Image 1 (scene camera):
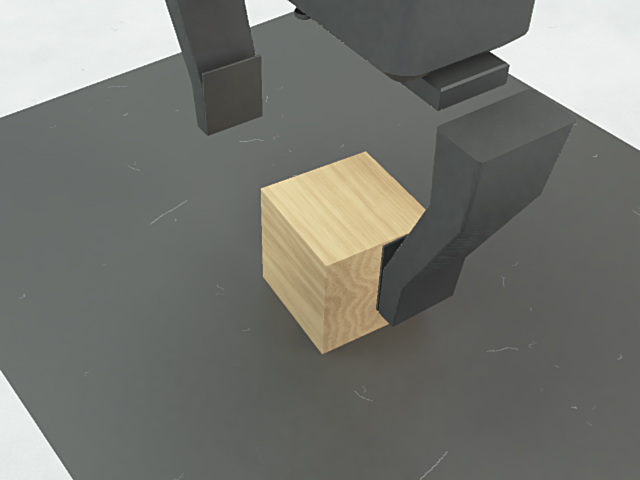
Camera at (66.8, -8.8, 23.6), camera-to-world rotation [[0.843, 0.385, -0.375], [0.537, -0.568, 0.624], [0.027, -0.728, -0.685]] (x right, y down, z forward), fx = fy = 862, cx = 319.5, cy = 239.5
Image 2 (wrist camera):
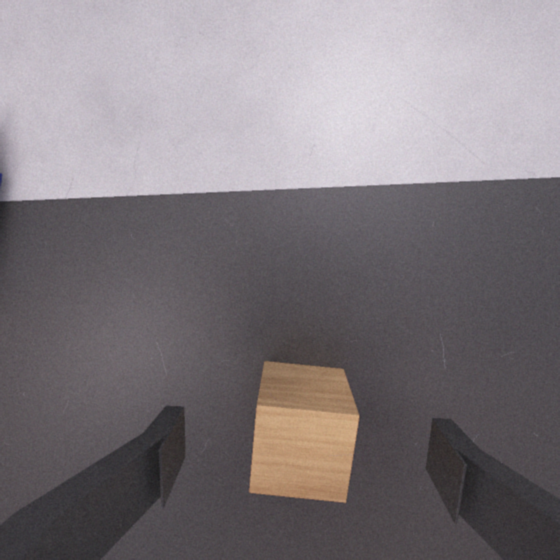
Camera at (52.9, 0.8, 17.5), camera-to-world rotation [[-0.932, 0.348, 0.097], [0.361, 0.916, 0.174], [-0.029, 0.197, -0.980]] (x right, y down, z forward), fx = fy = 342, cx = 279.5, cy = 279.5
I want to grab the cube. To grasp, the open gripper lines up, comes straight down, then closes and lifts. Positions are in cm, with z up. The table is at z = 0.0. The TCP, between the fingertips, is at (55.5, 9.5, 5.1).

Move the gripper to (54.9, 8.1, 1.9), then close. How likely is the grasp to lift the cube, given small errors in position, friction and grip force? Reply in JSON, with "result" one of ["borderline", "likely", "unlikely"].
{"result": "borderline"}

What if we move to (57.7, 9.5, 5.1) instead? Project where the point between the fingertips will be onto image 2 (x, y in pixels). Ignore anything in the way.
(255, 454)

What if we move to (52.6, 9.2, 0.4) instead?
(350, 359)

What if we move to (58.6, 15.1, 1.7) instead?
(284, 499)

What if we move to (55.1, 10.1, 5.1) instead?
(319, 447)
